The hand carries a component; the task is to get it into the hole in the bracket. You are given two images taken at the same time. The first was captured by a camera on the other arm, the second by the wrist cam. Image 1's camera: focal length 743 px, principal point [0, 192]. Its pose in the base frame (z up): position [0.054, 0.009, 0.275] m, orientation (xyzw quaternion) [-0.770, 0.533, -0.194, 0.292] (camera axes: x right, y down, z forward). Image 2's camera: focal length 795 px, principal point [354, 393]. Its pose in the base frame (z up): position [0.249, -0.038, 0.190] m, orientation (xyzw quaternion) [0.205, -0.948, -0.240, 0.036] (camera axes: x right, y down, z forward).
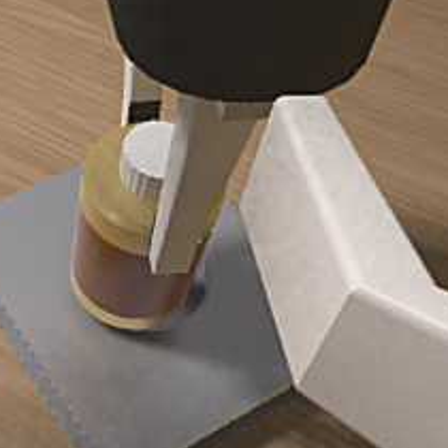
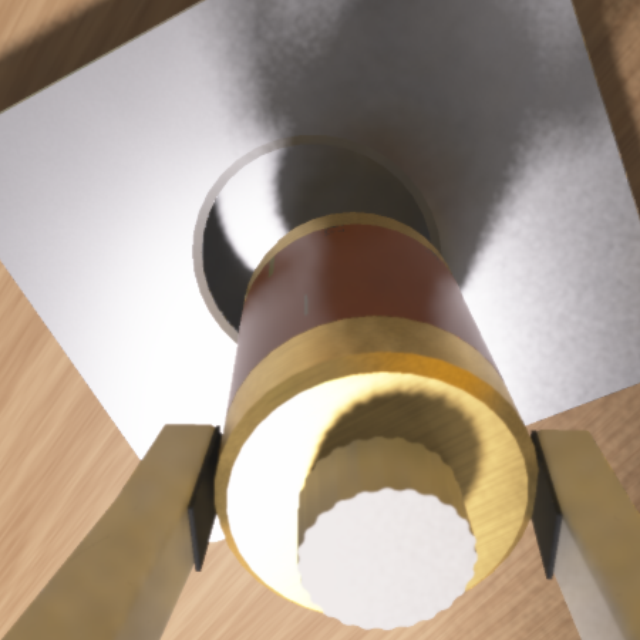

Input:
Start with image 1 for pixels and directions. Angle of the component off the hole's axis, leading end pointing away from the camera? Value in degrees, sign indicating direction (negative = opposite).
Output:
5

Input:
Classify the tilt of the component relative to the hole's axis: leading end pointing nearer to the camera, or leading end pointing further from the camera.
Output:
Further

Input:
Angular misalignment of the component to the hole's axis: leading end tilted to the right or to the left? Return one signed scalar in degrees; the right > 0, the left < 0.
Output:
-1

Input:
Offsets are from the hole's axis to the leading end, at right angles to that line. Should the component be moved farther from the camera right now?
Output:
Yes

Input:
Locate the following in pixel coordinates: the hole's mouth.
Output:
[143, 272]

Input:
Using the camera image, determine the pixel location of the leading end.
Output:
[128, 277]

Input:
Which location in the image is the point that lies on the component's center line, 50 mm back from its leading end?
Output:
[146, 206]

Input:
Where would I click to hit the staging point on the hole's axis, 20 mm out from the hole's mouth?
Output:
[150, 243]

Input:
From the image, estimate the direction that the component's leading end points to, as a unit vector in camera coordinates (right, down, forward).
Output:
[0.02, 0.59, 0.81]

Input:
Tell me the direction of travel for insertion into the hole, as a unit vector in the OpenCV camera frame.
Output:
[0.01, 0.66, 0.75]

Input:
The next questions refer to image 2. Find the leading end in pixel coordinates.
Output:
[351, 314]

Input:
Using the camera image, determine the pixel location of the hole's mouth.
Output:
[316, 263]

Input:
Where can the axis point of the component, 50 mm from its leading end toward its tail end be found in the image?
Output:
[368, 435]

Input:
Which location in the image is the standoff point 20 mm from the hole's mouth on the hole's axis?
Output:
[309, 296]

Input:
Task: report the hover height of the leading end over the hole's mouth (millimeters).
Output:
8.6 mm

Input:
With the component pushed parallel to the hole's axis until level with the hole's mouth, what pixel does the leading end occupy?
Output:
[352, 300]

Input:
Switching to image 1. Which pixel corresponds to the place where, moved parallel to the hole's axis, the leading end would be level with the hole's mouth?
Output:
[126, 289]
